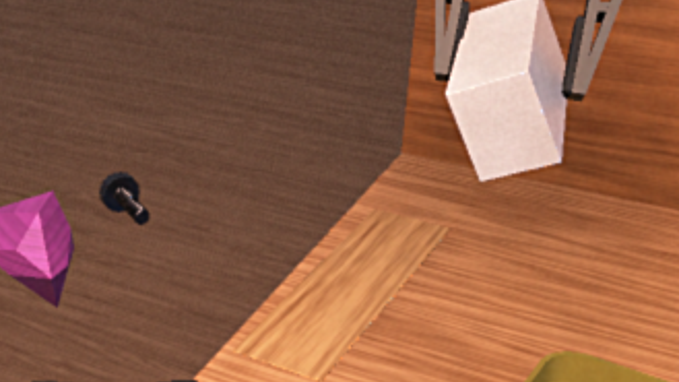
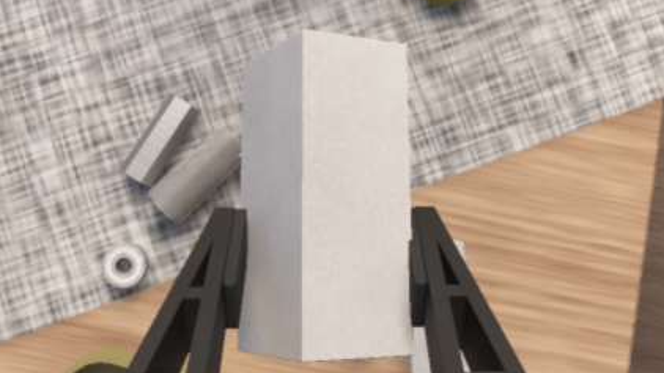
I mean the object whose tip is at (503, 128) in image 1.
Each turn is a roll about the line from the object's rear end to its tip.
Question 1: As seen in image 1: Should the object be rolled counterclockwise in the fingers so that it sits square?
No
